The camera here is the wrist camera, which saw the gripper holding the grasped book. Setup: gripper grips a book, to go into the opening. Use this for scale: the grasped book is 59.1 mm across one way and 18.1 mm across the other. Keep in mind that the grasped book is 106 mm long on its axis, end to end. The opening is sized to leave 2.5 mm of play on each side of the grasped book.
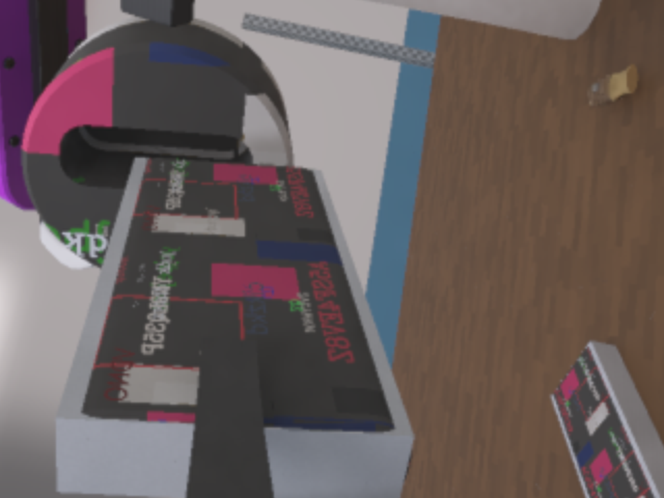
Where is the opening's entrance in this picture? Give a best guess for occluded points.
(156, 161)
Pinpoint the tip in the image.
(228, 187)
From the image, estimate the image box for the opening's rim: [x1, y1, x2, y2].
[58, 125, 252, 196]
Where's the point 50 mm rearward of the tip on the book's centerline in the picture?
(230, 276)
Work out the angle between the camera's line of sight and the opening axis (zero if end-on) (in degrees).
28.6°
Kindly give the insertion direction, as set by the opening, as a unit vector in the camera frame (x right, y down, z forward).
[0.02, -0.43, 0.90]
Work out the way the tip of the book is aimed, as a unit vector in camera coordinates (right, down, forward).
[-0.01, -0.36, 0.93]
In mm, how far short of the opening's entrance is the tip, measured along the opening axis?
11.4 mm
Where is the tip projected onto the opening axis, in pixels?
(151, 178)
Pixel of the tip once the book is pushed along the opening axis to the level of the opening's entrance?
(228, 169)
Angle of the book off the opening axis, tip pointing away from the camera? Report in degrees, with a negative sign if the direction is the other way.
4.4
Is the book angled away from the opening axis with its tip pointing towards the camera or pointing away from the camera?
Away
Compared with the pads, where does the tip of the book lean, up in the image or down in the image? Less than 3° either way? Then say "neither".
neither
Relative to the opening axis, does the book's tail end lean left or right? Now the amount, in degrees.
Right, 0.9°
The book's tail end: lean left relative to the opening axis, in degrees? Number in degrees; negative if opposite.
-0.9
